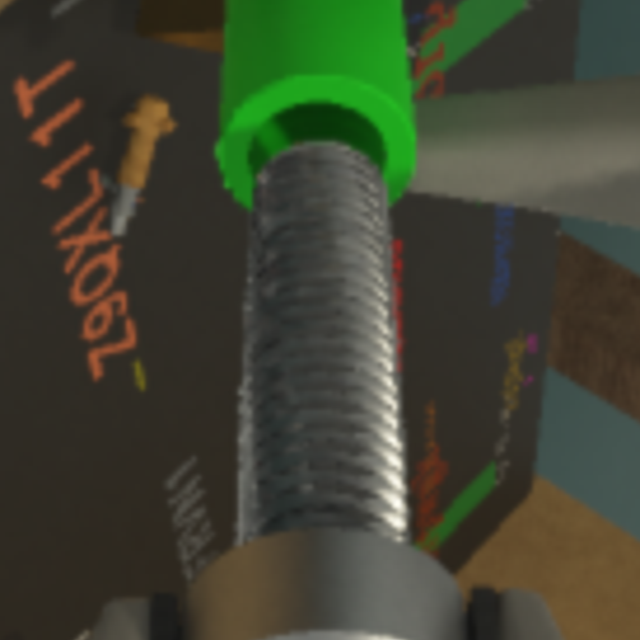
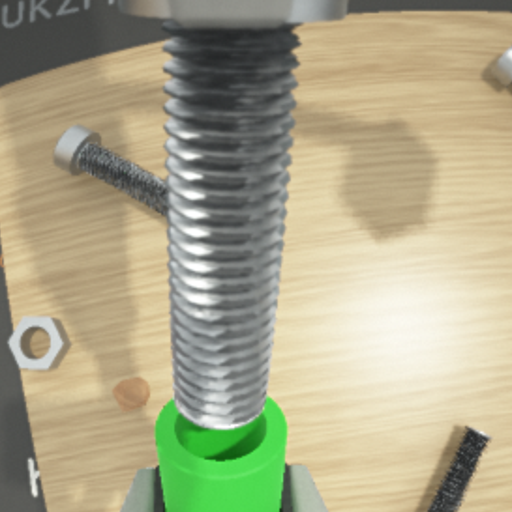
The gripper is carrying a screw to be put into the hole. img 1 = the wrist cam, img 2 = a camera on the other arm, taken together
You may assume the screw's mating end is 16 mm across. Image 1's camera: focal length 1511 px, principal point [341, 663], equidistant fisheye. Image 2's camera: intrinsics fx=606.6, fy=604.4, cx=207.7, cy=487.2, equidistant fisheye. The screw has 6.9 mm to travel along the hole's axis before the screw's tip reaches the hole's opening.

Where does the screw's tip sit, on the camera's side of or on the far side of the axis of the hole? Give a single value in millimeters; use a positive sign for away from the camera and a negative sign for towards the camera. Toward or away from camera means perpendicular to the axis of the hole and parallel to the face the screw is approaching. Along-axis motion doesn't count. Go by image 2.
-0.1
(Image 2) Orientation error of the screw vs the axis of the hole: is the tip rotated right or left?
left
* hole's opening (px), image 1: [317, 157]
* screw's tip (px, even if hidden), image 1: [319, 193]
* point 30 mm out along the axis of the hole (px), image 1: [321, 331]
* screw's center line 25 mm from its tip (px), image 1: [320, 336]
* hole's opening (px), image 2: [221, 425]
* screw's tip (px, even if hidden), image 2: [220, 398]
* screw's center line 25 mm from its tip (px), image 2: [224, 271]
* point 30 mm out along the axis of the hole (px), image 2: [217, 282]
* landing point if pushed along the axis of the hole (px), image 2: [220, 425]
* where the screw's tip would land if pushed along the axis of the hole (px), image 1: [318, 157]
